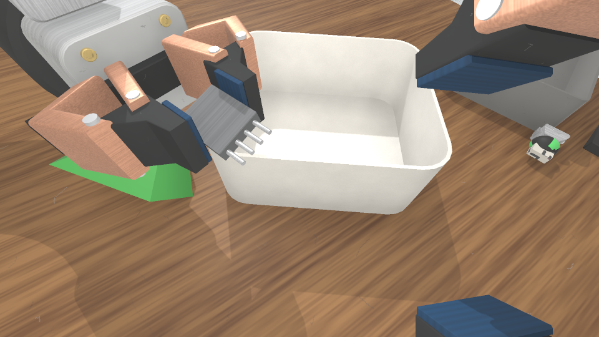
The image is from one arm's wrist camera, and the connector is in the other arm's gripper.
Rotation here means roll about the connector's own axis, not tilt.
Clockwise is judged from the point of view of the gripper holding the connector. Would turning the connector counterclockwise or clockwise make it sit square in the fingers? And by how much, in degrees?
Counterclockwise, 15.6 deg
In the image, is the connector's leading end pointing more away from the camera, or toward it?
Toward
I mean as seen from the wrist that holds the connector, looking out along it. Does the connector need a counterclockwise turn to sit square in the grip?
Yes
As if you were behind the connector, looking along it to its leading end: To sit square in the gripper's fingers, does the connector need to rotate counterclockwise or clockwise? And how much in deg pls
Counterclockwise, 15.6 deg
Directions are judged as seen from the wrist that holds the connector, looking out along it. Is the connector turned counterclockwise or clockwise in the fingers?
Clockwise
